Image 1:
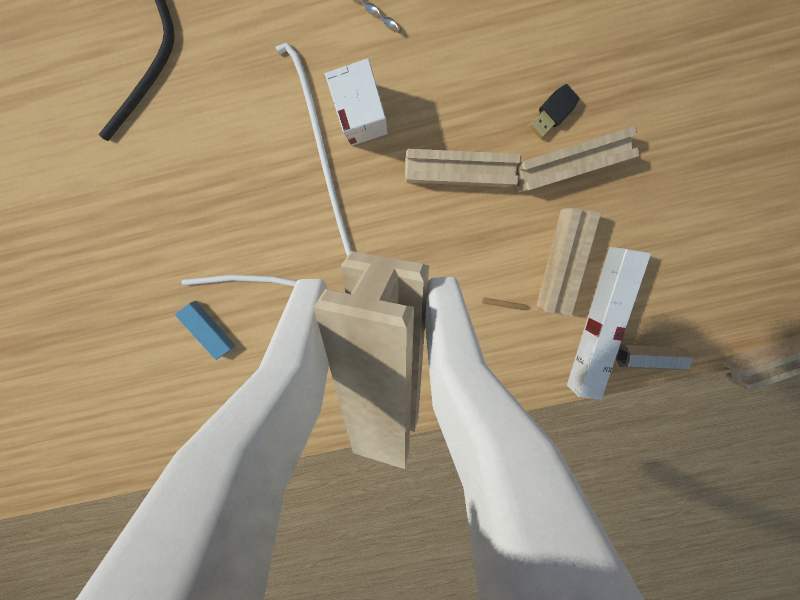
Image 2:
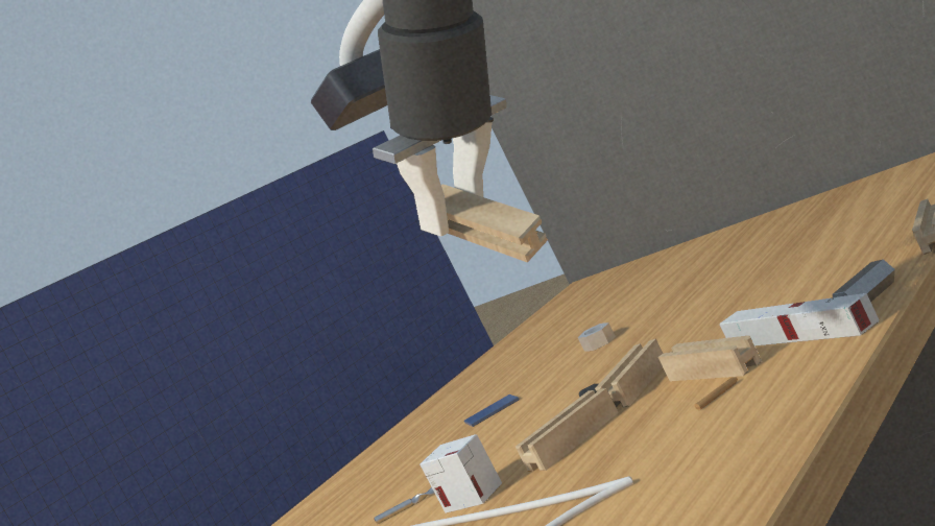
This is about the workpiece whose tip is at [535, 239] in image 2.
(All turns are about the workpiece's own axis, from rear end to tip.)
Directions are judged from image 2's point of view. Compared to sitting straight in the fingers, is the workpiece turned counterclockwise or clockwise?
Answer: counterclockwise
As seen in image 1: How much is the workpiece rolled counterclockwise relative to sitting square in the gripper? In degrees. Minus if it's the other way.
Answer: -17
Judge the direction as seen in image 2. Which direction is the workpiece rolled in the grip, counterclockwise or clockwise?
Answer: counterclockwise
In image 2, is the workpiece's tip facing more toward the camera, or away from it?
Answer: toward
